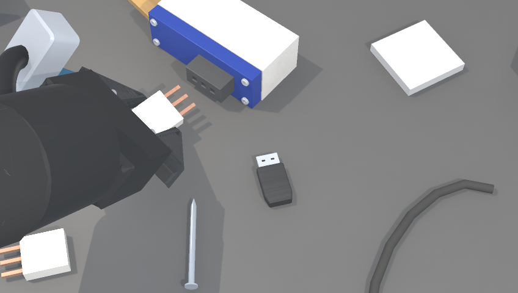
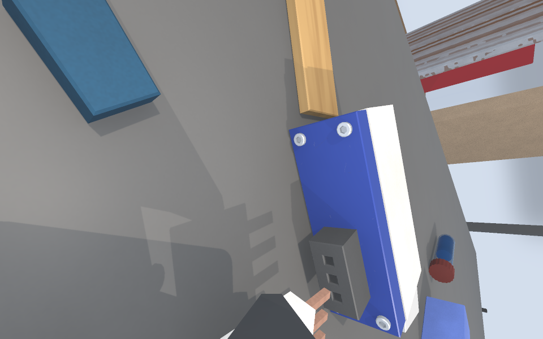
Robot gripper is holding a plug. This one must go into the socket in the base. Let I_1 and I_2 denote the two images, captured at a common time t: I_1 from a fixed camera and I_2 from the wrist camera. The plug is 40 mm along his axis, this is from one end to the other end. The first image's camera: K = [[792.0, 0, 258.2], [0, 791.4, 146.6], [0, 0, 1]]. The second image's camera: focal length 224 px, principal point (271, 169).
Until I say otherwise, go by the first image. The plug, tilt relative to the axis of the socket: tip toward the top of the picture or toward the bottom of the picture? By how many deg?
7° down

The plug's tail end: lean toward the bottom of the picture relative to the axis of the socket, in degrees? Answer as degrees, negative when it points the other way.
-7

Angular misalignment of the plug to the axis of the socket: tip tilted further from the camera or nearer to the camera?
Nearer

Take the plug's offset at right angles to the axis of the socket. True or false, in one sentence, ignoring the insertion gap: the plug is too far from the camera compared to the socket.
False, it is not too far from the camera.

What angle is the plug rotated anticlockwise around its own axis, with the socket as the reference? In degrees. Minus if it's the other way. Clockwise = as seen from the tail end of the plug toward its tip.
-15

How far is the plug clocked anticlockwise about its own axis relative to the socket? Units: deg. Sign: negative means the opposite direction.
-15

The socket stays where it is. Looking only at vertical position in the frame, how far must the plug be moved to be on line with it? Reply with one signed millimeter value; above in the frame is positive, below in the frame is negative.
-2.1 mm

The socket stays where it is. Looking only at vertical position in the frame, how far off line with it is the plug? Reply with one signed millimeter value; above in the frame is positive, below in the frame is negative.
+2.1 mm
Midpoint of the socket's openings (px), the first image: (203, 85)
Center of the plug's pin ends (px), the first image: (187, 95)
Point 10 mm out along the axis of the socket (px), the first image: (193, 94)
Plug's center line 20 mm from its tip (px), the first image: (163, 112)
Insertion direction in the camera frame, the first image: [0.63, -0.64, 0.43]
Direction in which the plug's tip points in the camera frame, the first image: [0.75, -0.58, 0.31]
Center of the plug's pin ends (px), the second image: (324, 314)
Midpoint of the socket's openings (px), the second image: (332, 279)
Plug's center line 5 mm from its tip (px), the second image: (315, 322)
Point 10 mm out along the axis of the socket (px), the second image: (320, 296)
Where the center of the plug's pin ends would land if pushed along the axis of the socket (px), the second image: (344, 283)
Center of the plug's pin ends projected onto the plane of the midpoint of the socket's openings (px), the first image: (203, 80)

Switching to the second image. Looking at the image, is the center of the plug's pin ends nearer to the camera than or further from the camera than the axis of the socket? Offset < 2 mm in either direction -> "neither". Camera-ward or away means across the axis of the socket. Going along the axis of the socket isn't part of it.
Nearer
